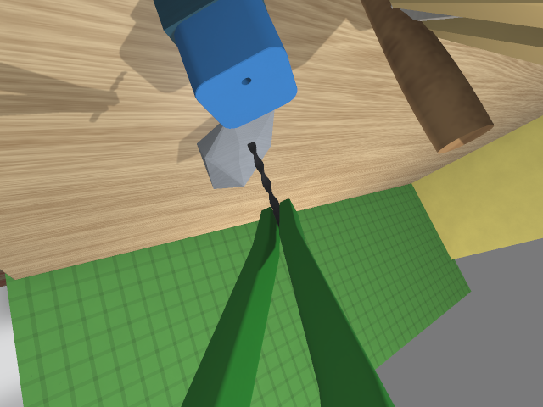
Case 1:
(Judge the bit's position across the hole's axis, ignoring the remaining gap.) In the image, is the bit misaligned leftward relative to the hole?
Yes

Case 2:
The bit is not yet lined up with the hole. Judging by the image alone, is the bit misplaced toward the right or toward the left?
Toward the left

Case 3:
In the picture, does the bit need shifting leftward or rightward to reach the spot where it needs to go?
It needs shifting rightward.

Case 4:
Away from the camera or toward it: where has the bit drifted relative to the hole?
Toward it
